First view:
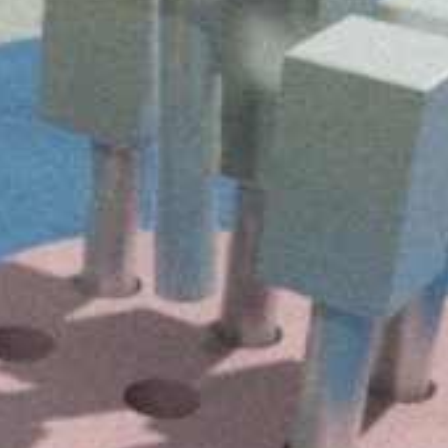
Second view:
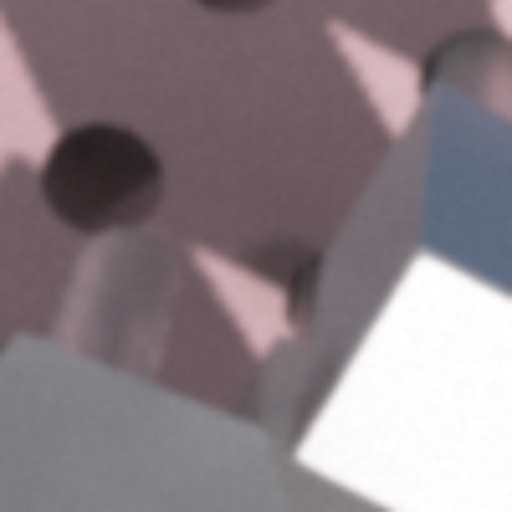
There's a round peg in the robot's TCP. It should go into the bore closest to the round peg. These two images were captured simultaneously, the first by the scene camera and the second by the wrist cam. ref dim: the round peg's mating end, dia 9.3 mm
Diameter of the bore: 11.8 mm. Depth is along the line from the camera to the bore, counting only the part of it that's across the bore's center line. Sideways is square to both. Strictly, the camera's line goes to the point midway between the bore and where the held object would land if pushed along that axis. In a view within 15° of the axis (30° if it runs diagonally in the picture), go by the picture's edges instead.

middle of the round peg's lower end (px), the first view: [185, 289]
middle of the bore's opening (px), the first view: [162, 398]
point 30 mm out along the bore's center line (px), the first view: [179, 215]
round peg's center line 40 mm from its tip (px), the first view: [187, 19]
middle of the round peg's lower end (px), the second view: [127, 276]
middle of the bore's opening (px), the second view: [102, 180]
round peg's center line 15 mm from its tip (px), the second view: [105, 345]
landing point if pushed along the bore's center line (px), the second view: [153, 199]
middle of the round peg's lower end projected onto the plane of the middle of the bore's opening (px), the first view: [175, 383]
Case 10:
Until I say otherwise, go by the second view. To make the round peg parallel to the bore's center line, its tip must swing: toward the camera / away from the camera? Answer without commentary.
toward
